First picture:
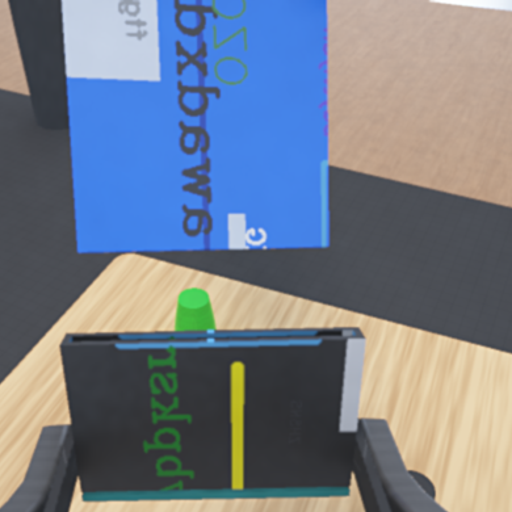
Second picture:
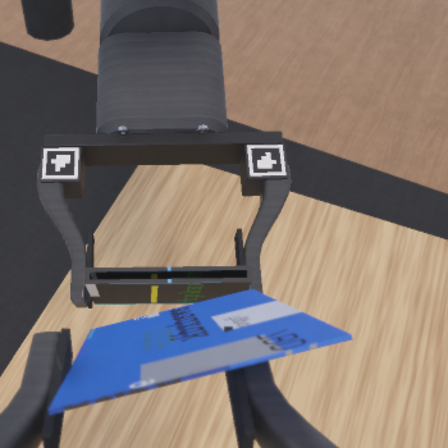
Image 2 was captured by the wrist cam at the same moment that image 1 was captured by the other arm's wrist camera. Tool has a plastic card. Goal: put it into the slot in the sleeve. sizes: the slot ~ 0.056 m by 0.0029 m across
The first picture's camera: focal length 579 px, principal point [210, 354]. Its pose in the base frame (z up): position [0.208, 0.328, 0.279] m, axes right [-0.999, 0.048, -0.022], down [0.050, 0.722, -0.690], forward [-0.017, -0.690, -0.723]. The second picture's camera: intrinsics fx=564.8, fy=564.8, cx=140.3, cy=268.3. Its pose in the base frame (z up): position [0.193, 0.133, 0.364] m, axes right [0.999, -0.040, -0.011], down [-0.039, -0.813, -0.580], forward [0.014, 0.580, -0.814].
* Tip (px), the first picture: [209, 249]
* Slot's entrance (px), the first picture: [212, 335]
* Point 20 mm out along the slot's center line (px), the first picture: [210, 235]
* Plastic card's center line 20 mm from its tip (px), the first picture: [205, 151]
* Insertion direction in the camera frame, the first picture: [0.02, 0.90, 0.43]
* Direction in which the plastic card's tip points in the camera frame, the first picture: [0.03, 0.99, 0.13]
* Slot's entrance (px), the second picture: [168, 274]
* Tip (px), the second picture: [171, 310]
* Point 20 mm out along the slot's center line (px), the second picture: [170, 259]
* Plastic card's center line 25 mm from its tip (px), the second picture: [176, 322]
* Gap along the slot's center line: 13 mm
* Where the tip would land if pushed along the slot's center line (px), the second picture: [170, 317]
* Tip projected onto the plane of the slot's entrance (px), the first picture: [210, 308]

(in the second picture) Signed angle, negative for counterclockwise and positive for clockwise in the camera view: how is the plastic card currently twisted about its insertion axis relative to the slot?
-13°

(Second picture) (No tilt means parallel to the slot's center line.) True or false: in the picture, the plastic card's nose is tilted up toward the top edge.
True

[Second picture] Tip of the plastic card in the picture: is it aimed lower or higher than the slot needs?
higher

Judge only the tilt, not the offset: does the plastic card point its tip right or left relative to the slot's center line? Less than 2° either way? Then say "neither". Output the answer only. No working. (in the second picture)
neither

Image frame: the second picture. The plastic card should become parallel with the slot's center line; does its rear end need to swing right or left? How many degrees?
1° left

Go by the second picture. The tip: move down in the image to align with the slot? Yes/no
No

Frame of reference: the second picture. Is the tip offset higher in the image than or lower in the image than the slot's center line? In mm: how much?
15 mm lower

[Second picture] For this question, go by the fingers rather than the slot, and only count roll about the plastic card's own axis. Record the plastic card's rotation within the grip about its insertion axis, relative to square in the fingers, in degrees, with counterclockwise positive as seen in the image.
+13°

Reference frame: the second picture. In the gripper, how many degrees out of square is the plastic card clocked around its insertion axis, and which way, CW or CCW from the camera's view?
13° CCW

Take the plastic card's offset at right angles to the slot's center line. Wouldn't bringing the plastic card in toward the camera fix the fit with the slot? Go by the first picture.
Yes

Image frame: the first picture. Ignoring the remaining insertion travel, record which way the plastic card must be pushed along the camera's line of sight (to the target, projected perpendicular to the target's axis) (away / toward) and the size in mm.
Toward, 15 mm
